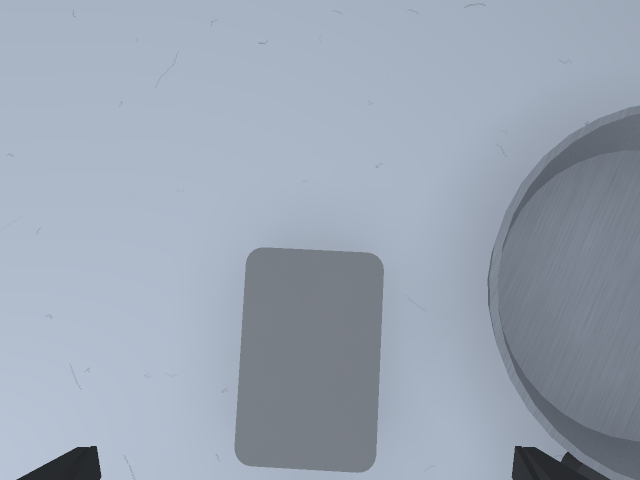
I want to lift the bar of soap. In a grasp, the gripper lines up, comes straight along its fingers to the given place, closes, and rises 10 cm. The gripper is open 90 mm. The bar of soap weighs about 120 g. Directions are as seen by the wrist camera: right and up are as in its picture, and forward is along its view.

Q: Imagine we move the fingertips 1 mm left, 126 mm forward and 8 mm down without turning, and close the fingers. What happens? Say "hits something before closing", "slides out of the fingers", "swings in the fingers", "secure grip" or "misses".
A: secure grip

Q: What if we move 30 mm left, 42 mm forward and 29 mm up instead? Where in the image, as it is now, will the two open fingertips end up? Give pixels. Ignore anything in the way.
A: (63, 305) and (360, 304)

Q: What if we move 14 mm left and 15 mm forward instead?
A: (69, 435) and (433, 435)

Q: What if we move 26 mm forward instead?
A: (142, 418) and (475, 417)

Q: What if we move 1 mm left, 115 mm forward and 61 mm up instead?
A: (209, 212) and (410, 210)
